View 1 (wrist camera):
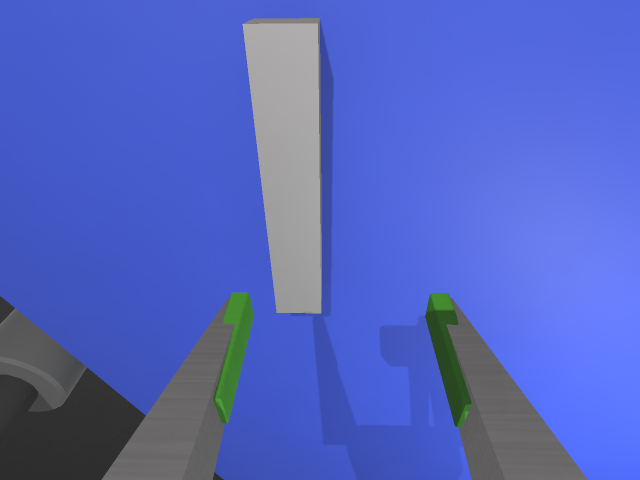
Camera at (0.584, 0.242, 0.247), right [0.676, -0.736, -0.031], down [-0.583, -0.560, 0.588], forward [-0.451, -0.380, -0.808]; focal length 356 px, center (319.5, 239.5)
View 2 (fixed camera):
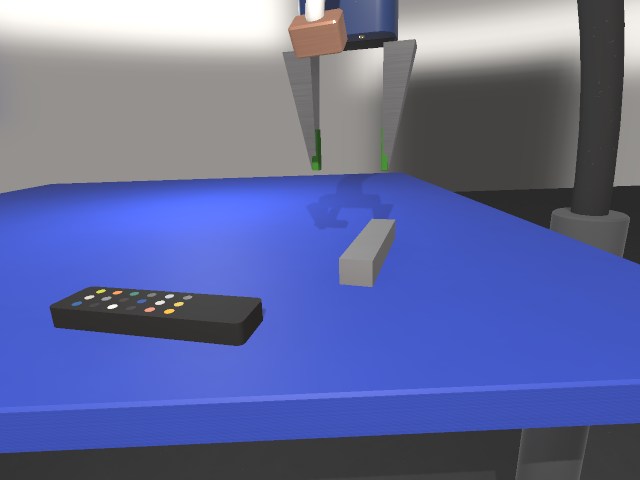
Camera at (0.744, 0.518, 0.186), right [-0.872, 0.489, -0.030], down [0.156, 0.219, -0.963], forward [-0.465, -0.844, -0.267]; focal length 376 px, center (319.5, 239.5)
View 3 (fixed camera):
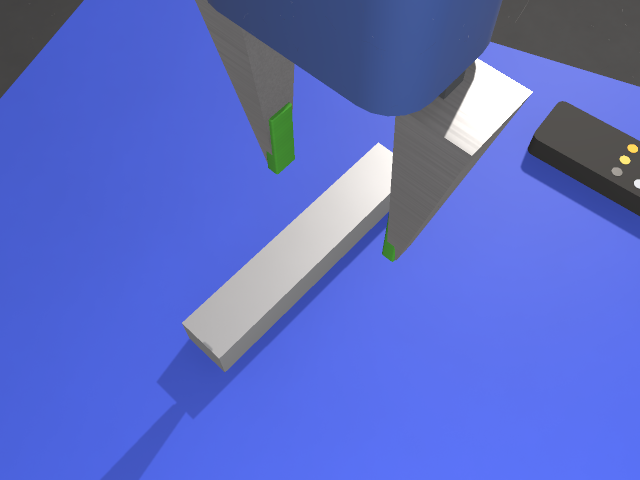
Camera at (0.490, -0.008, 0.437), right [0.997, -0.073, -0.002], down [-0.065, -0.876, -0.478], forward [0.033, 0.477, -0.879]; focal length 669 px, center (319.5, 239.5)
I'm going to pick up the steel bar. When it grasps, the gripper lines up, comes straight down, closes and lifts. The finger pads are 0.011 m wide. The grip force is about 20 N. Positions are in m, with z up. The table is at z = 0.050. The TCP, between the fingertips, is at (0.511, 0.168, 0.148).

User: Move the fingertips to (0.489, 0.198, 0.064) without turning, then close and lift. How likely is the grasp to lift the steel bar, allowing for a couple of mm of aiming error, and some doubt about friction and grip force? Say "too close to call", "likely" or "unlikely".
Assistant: likely
